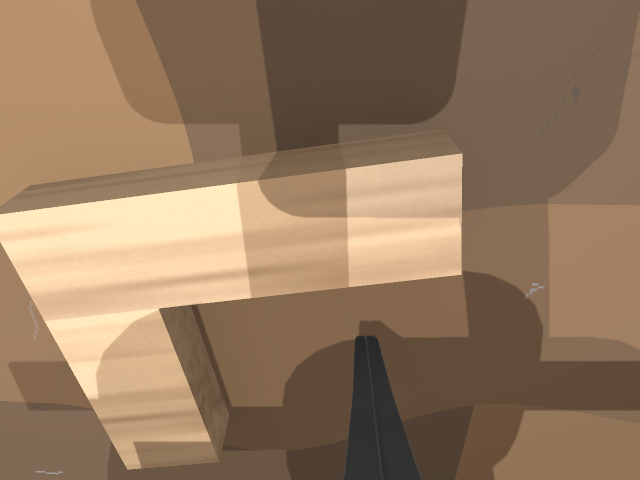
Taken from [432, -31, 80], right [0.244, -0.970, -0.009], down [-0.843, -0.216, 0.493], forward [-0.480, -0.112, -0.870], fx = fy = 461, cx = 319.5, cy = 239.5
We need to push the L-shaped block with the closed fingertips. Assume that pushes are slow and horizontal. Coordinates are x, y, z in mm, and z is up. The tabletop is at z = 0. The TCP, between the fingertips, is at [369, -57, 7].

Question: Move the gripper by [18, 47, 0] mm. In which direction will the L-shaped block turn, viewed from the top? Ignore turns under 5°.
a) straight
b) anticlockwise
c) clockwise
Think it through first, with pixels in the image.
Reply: The push goes from [365, 346] to [146, 223].
In the image, it goes mostly left.
The center of mass is at [201, 289].
The push's line passes above the center of mass.
Pushing left, above the center of mass, turns it counterclockwise.
Answer: b
